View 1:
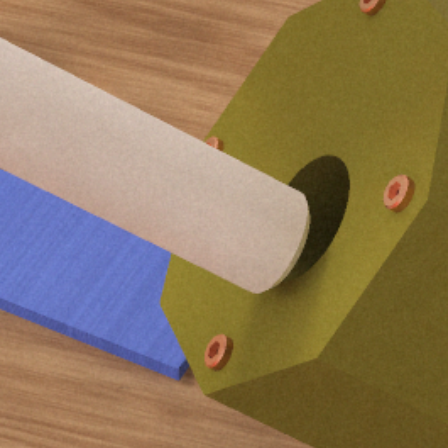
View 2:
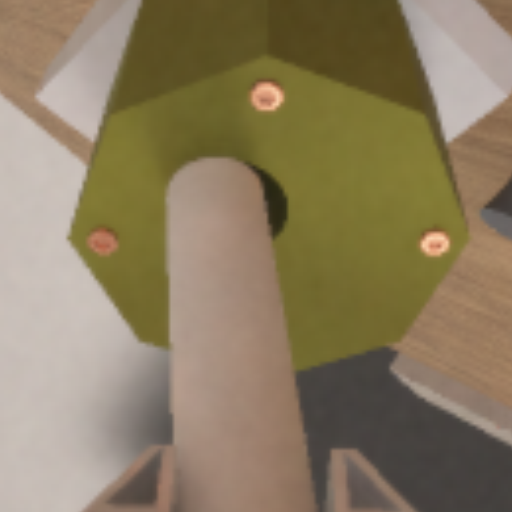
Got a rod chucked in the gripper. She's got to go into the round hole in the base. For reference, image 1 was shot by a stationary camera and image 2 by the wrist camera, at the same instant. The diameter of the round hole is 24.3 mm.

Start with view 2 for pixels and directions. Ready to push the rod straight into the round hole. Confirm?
No. Swing the rod's tail end 6° left, pivoting on its tip. Move the rod 3.4 mm right and 6.3 mm away from the camera. Then guide it straight in.
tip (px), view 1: x=284, y=246
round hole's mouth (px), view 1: x=306, y=217
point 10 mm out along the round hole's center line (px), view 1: x=262, y=194
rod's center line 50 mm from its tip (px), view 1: x=41, y=123
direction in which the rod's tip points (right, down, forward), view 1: [0.82, 0.47, 0.32]
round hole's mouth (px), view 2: x=230, y=209
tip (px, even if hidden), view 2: x=214, y=192
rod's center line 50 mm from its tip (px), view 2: x=232, y=372
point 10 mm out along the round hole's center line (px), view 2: x=227, y=239
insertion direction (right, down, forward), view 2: [0.00, -0.61, 0.79]
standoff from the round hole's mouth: 3.3 mm
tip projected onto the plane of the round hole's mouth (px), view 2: x=215, y=183
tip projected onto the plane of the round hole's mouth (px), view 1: x=298, y=253
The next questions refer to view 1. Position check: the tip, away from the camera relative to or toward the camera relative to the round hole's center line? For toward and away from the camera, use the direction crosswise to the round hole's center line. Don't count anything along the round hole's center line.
toward
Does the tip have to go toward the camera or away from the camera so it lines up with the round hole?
away
